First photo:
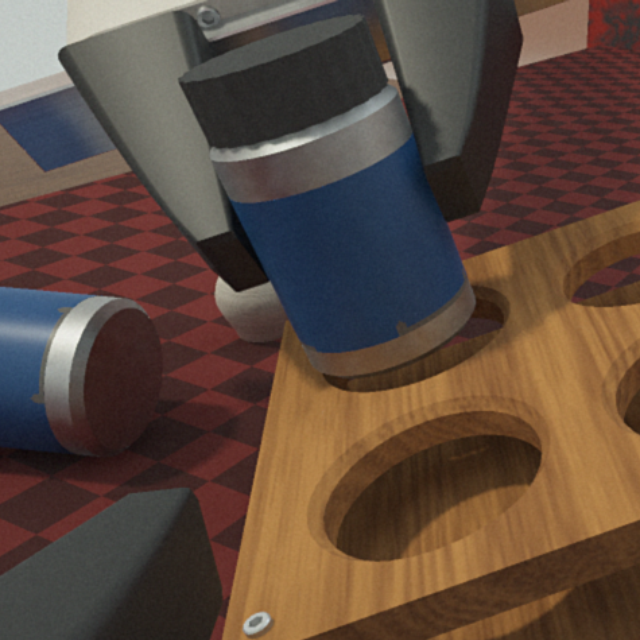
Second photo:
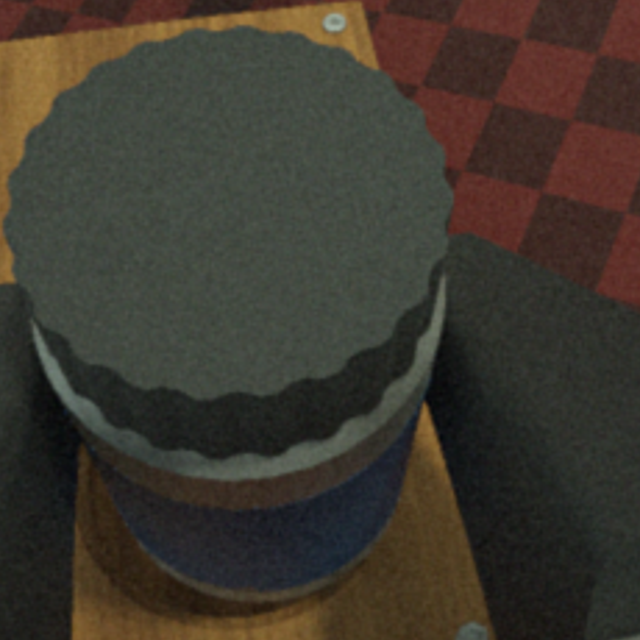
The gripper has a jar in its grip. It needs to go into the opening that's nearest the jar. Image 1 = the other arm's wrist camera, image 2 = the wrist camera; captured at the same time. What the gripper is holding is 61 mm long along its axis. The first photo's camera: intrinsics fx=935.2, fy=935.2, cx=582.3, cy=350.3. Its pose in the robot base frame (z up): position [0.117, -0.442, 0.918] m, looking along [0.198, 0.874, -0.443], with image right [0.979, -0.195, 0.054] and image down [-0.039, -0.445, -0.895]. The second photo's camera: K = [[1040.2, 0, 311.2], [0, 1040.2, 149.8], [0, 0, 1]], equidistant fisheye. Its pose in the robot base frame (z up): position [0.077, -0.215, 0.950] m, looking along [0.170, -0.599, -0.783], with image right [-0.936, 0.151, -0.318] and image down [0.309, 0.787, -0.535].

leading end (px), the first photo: (396, 334)
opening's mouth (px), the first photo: (416, 335)
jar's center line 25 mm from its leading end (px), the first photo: (350, 228)
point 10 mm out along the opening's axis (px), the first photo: (399, 294)
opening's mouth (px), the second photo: (229, 473)
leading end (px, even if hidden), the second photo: (258, 466)
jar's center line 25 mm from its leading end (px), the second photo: (248, 386)
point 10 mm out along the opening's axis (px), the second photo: (223, 445)
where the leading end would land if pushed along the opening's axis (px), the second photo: (259, 470)
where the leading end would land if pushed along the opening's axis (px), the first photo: (398, 340)
